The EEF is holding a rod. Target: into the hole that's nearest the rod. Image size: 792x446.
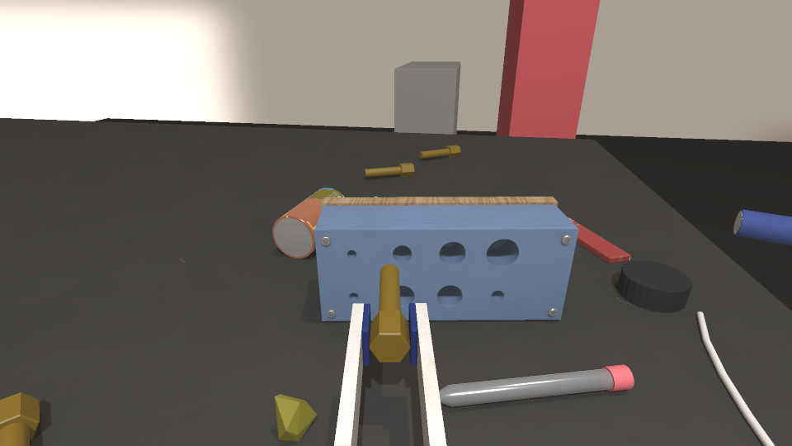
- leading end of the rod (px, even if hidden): (389, 271)
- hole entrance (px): (402, 254)
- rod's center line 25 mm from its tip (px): (389, 301)
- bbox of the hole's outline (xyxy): [392, 245, 411, 262]
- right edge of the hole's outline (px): (411, 253)
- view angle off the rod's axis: 30.7 degrees
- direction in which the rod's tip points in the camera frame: [-0.01, -0.41, 0.91]
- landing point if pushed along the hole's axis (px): (389, 260)
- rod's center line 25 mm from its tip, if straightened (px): (389, 301)
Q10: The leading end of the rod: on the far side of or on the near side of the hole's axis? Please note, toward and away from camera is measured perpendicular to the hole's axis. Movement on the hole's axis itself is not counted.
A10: far side
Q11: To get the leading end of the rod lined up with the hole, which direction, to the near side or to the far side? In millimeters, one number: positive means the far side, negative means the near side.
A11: -3
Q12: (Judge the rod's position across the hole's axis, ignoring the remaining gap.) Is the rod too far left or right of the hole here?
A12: left
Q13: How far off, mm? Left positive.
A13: 7 mm
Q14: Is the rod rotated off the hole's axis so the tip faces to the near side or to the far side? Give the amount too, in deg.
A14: 0.0 degrees
